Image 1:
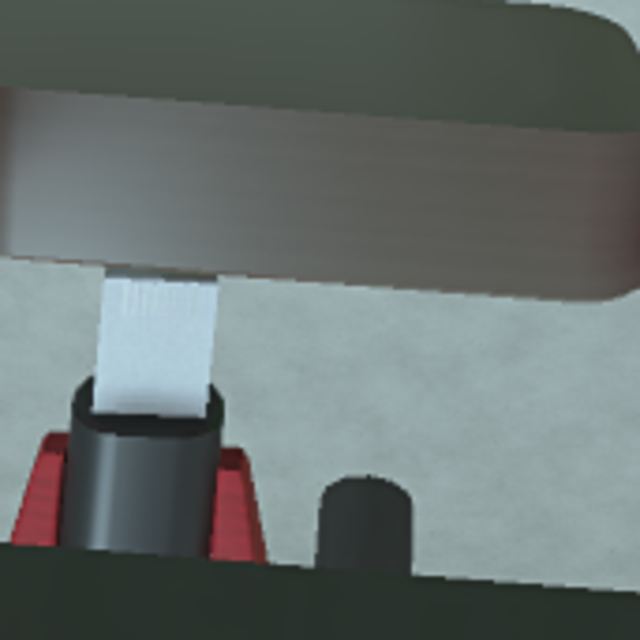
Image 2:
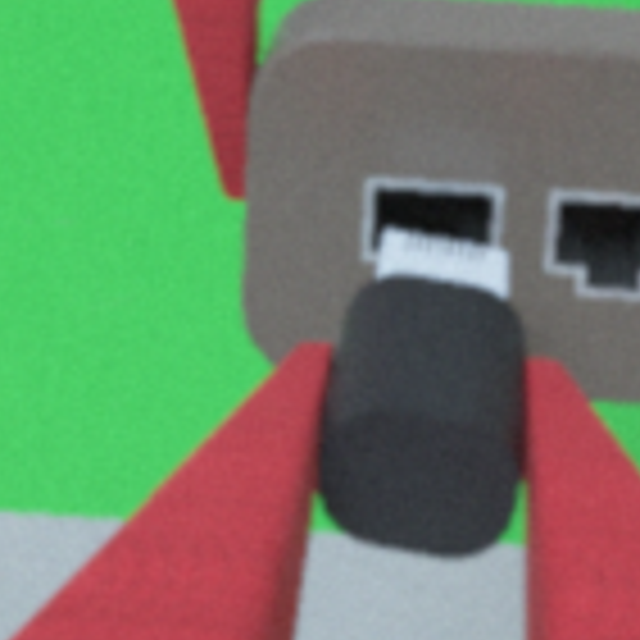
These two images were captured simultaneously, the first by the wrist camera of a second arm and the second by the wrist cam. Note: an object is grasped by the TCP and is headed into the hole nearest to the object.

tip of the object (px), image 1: [162, 263]
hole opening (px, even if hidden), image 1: [156, 184]
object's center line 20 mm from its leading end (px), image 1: [145, 443]
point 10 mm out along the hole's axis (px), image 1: [151, 277]
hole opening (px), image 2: [432, 223]
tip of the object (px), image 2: [440, 272]
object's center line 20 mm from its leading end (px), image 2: [430, 364]
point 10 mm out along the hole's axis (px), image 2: [430, 262]
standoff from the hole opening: 9 mm
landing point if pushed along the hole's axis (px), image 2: [441, 236]
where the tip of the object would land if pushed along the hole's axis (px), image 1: [167, 179]
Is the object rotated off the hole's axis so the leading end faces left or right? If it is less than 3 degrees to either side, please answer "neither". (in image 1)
neither
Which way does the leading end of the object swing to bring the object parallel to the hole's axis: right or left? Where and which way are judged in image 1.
left
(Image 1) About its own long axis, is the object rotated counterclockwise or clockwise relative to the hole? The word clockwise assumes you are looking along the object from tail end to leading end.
clockwise
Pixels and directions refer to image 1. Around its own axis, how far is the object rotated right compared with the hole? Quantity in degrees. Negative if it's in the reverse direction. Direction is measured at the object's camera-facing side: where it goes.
6
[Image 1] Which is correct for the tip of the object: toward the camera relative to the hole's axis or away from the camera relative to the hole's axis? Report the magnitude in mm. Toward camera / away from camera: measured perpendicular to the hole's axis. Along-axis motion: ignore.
1 mm away
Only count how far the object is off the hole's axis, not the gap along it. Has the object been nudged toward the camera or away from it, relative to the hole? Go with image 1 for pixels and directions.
Away from it
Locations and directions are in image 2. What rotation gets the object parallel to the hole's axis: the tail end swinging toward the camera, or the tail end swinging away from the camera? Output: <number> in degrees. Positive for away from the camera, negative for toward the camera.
0
